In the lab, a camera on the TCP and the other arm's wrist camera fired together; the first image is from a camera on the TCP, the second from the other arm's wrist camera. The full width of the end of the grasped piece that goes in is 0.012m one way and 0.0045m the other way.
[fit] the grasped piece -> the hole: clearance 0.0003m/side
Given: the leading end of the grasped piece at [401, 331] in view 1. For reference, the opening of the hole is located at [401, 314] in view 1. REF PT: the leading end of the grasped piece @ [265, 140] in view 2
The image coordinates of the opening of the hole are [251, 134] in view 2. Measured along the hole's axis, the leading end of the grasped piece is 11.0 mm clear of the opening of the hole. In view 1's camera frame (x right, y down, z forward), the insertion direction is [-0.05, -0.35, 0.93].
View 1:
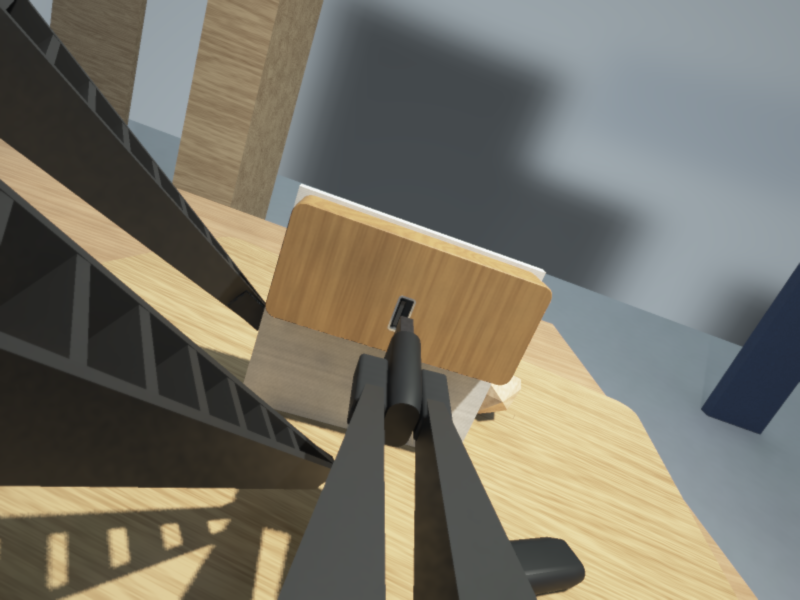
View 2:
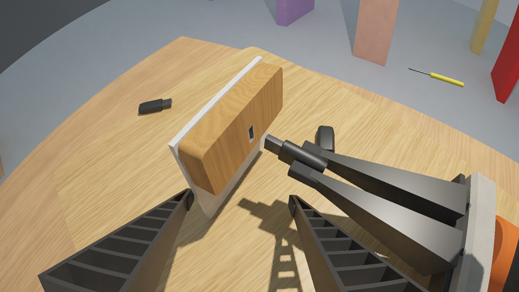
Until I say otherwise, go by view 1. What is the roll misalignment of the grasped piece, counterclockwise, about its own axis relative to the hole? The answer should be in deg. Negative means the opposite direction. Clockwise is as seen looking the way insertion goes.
3
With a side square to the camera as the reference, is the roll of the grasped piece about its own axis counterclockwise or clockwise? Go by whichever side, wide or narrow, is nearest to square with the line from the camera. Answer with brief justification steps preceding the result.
Across its leading end, its midline runs from [395, 329] to [408, 333]
Square to the camera, that would run from [395, 331] to [408, 331]
So it's rolled about 16° clockwise
Answer: clockwise
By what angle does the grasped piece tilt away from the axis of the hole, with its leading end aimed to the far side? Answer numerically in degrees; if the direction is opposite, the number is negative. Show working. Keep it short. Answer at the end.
Leading end at [401, 331]
30 mm back along its center line: [399, 392]
If it were straight, that would be at [407, 377]
The difference has a component of 14.4 px to the far side
At about 3.18 px/mm, that's 14.4 / 3.18 = 4.5 mm
Its tail end leans asin(4.5 / 30) = 9° that way, so its leading end points to the near side
Answer: -9
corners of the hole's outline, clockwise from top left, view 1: [401, 297], [414, 301], [402, 332], [389, 328]
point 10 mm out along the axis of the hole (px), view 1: [403, 326]
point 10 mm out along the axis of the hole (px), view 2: [264, 138]
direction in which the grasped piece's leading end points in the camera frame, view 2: [-0.86, -0.46, 0.23]
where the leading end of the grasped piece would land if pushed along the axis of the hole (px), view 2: [251, 135]
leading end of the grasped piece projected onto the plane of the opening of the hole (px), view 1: [400, 318]
